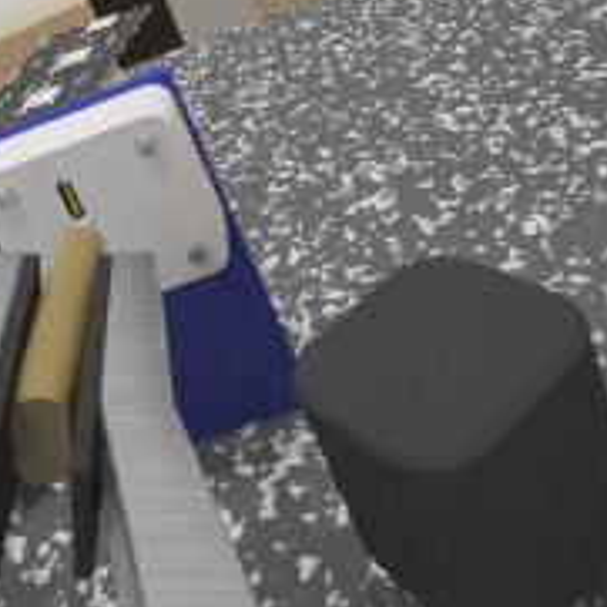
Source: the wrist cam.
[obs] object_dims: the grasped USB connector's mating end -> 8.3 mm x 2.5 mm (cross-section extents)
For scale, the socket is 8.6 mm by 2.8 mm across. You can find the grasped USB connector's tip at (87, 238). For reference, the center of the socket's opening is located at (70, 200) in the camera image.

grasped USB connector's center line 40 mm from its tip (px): (47, 415)
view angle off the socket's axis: 30°
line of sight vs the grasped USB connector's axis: 31°
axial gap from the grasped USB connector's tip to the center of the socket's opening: 22 mm
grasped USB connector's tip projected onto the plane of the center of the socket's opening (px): (97, 175)
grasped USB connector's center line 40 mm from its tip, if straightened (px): (56, 420)
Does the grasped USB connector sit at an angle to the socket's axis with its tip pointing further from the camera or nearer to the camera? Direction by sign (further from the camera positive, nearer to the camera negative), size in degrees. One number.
1
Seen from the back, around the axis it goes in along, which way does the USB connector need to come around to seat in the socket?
Counterclockwise
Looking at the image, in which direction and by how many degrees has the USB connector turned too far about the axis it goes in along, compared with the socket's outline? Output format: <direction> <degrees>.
clockwise 23
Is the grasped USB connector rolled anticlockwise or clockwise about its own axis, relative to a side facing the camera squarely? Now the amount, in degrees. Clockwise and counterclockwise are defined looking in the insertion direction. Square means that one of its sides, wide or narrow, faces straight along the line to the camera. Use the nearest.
anticlockwise, 13°
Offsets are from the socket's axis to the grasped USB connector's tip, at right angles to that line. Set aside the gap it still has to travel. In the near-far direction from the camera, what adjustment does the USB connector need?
Move it farther from the camera.
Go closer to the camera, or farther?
Farther.
